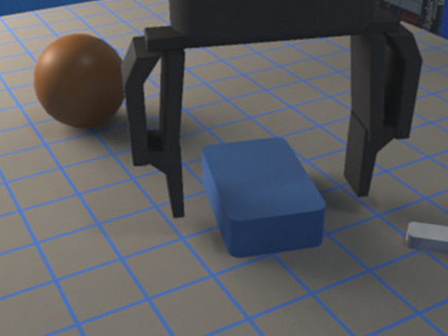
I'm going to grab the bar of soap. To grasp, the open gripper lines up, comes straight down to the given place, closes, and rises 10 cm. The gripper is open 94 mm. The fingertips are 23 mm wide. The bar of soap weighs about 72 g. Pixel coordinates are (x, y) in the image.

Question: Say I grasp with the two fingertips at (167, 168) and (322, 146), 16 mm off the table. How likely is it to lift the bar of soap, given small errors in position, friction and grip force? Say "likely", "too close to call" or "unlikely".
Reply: likely
